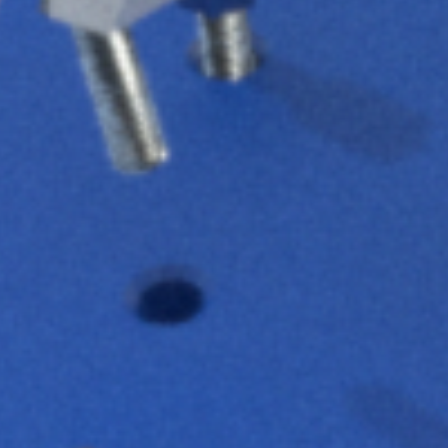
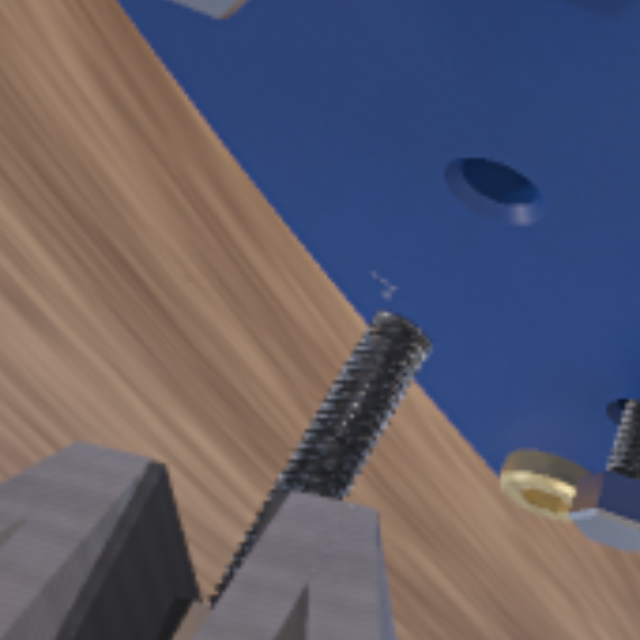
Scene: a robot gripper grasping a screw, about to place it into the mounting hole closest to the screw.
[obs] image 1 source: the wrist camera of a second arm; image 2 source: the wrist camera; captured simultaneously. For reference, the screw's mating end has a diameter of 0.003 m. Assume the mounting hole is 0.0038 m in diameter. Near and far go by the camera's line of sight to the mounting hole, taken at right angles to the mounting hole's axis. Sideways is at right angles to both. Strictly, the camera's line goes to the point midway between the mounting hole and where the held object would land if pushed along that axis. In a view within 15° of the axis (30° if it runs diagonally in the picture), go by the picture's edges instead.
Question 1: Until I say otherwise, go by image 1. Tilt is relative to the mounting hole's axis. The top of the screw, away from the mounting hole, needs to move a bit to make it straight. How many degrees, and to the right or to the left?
6° to the right
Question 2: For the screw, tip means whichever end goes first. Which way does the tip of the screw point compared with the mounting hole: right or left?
Right
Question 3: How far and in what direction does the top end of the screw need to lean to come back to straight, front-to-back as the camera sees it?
4° toward the camera
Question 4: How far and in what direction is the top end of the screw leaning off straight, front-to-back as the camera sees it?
4° away from the camera
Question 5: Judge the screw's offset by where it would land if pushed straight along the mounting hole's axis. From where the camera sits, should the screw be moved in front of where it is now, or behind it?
in front
